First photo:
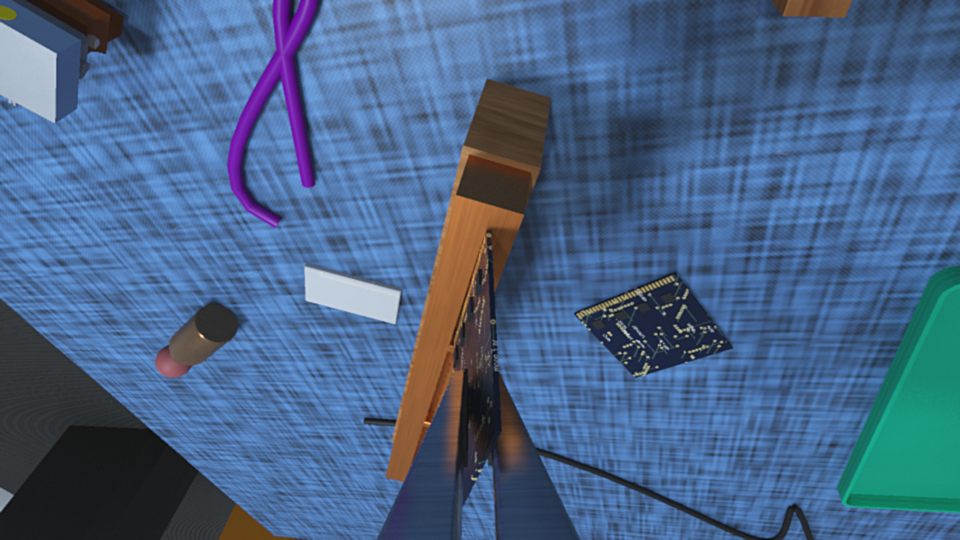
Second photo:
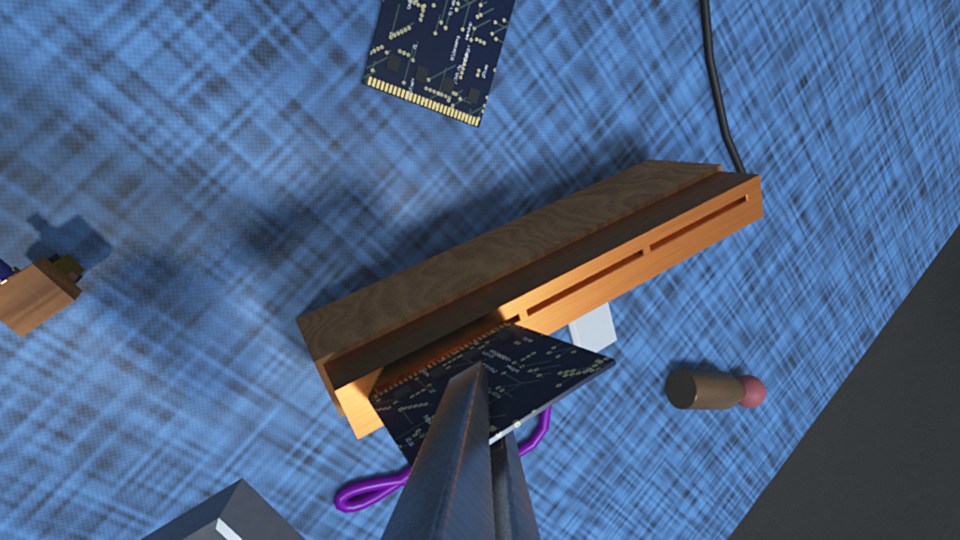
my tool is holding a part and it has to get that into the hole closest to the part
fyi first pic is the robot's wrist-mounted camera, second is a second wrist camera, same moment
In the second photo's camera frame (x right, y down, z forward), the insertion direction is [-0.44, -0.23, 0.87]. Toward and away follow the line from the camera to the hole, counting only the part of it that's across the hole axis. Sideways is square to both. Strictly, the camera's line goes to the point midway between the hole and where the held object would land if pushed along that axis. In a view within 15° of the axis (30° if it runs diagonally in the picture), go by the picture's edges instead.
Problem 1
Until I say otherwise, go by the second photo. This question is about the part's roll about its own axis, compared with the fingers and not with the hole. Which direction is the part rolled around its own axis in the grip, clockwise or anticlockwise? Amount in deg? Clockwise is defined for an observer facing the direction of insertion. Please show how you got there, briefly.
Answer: Across its leading end, its midline runs from (370, 399) to (506, 323)
Square in the fingers, that would run from (380, 413) to (498, 309)
So it's rolled about 13° clockwise
=> Clockwise, 13 deg
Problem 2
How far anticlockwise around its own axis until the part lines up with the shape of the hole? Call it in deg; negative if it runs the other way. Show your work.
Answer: Across its leading end, its midline runs from (370, 399) to (506, 323)
Matched to the hole, that would run from (370, 397) to (506, 325)
So it's rolled about 1° anticlockwise
=> -1
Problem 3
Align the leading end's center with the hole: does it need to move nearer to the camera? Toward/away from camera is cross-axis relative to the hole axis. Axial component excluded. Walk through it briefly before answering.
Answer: The second photo: leading end at (441, 359), hole at (451, 352)
The first photo: leading end at (470, 291), hole at (468, 298)
Let g be the gap along the axis, d the offset away from the second photo's camera, and s the offset downward in the second photo
s ≈ 4.6 mm
In the second photo it looks -1.1 mm out along the axis: 0.54 g + 0.84 d - 0.02 s = -1.1
In the first photo it looks -2.8 mm out along the axis: 0.74 g + 0.21 d - 0.64 s = -2.8
Solving: g = 0.7 mm, d = -1.6 mm
=> No
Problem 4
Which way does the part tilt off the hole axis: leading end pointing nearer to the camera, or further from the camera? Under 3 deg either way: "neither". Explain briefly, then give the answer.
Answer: If it were straight, the part would be seen about 32° from end-on
It's seen about 23° from end-on
Its rear end leans 32 - 23 = 9° nearer to the camera, so its leading end points further from the camera
=> Further
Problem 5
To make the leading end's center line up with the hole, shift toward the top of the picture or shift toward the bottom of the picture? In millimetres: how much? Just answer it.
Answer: Up, 4.6 mm
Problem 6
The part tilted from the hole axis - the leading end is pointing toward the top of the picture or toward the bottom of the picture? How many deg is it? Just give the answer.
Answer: Down, 4 deg
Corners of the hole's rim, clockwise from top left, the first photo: (484, 237), (492, 239), (455, 347), (449, 345)
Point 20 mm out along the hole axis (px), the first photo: (458, 341)
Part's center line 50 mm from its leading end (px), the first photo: (471, 418)
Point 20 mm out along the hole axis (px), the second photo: (474, 373)
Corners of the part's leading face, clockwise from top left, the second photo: (369, 397), (505, 322), (506, 325), (371, 401)
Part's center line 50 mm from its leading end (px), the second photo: (496, 397)
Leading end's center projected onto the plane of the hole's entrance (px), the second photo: (441, 359)
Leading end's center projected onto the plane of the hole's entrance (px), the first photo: (470, 289)
